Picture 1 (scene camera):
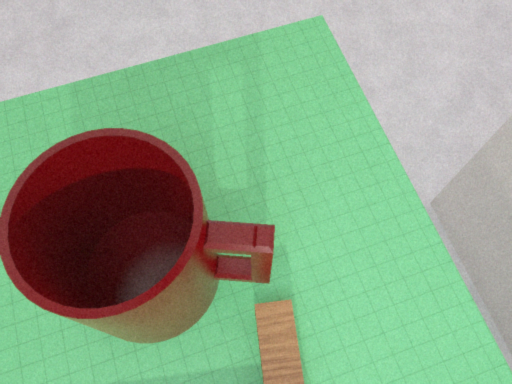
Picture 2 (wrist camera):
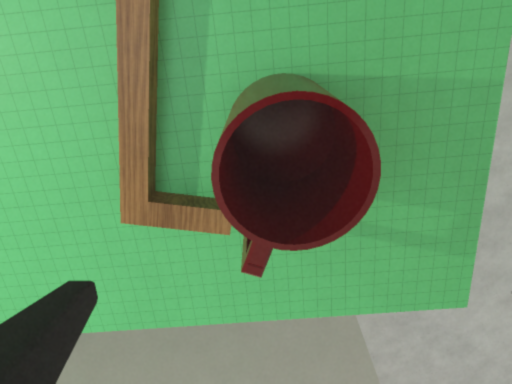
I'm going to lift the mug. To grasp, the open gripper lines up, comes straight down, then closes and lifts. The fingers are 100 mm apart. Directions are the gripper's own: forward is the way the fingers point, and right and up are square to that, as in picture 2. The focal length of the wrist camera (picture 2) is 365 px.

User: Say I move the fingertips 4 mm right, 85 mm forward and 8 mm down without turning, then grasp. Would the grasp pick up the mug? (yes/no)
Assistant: yes
